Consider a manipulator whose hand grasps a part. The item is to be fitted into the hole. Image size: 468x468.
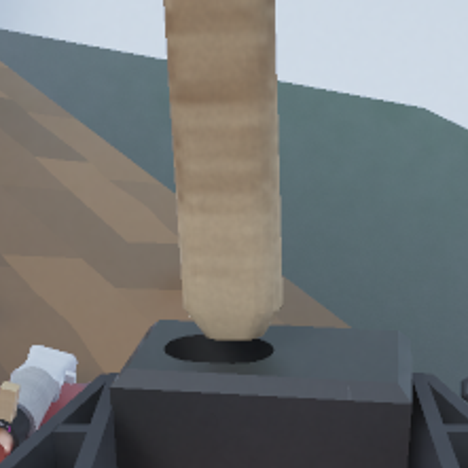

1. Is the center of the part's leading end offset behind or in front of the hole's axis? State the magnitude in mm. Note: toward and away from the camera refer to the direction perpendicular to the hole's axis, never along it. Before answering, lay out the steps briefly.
Leading end at (234, 334), hole at (218, 348)
Gap along the axis ≈ 2.0 mm
Pushed straight in, it lands at (234, 348)
Its miss has a component of 0.5 px away from the viewer
Scale that way ≈ 2.6 px/mm
Offset = 0.5 / 2.6 = 0.2 mm
Answer: Behind, 0.2 mm
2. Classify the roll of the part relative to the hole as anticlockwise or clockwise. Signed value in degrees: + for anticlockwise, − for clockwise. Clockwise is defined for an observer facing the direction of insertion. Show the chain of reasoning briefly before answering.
Across its leading end, its midline runs from (205, 333) to (263, 334)
Matched to the hole, that would run from (205, 333) to (264, 334)
So it's rolled about 2° clockwise
Answer: -2
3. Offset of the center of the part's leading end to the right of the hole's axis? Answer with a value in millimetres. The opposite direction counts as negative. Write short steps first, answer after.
Leading end at (234, 334), hole at (218, 348)
Gap along the axis ≈ 2.0 mm
Pushed straight in, it lands at (234, 348)
Its miss has a component of 15.8 px to the right
Scale that way ≈ 7.36 px/mm
Offset = 15.8 / 7.36 = 2.1 mm
Answer: 2.1
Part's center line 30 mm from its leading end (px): (223, 99)
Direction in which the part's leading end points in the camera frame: [0.03, 0.92, 0.39]
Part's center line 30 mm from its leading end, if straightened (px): (232, 101)
